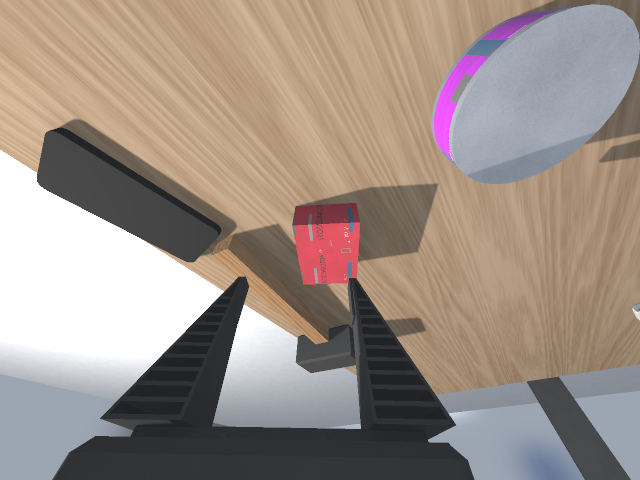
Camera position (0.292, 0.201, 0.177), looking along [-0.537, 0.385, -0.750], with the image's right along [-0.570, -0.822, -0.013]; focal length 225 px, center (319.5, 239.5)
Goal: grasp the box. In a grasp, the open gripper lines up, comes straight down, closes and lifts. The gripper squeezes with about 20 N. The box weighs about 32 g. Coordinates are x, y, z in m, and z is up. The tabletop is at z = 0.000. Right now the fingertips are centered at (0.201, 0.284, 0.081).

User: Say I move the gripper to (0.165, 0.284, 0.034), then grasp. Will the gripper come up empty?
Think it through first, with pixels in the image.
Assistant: Open fingertips: (289, 260) and (363, 261)
Their height above the table: 0.034 m
Way in: clear.
Between the pads: nothing. They close 0.005 m short of it.
Answer: Yes.

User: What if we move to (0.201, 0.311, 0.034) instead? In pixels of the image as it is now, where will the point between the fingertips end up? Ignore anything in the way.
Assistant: (278, 249)

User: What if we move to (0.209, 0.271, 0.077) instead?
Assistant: (307, 263)

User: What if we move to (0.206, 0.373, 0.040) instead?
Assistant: (225, 276)

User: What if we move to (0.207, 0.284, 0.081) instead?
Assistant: (292, 277)
